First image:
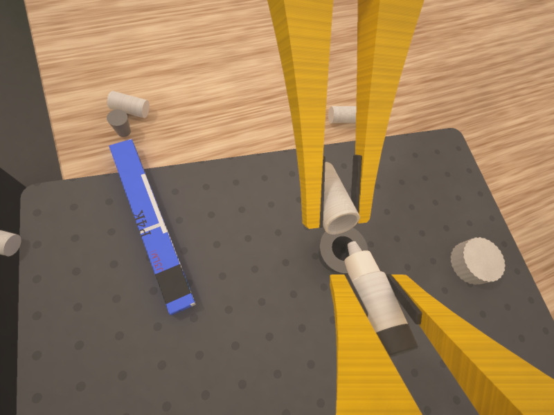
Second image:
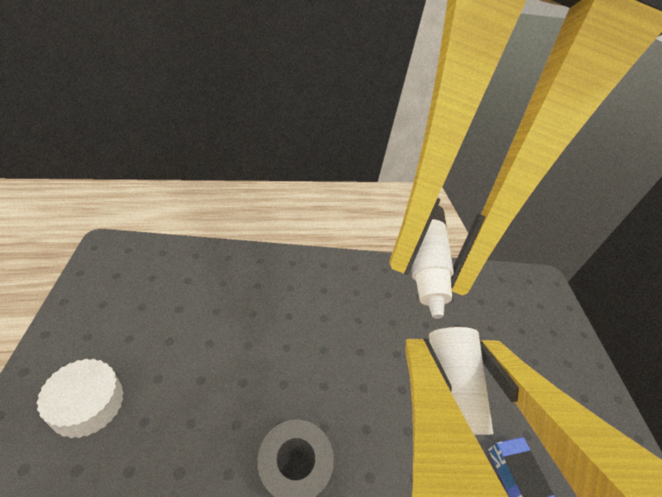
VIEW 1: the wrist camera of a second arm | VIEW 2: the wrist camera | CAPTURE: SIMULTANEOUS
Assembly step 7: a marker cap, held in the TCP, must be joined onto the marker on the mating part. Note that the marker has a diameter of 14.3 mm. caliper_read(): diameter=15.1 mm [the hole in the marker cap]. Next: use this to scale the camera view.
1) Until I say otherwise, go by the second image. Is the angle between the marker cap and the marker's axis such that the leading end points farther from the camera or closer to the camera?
Closer
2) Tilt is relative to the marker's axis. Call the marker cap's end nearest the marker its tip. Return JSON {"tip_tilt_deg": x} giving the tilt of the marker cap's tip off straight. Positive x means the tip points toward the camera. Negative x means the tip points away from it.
{"tip_tilt_deg": 5}
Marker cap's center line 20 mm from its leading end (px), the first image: (327, 193)
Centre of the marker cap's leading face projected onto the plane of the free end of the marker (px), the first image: (349, 239)
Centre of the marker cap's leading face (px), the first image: (342, 223)
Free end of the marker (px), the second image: (437, 316)
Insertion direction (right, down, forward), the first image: [0.25, 0.82, -0.51]
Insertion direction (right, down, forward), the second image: [0.03, -0.85, 0.53]
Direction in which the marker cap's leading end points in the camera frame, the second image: [0.02, -0.89, 0.45]
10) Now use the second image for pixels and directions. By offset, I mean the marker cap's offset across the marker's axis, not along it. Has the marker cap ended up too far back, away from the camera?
No
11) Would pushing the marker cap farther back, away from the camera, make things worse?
No
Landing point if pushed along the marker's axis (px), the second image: (450, 312)
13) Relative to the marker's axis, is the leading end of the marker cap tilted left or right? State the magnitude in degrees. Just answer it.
Right, 1°
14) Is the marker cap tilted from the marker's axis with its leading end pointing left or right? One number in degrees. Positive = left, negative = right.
-1
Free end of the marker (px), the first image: (351, 243)
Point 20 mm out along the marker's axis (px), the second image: (444, 366)
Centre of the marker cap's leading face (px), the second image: (453, 333)
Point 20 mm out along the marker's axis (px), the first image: (337, 209)
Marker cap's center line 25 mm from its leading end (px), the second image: (461, 403)
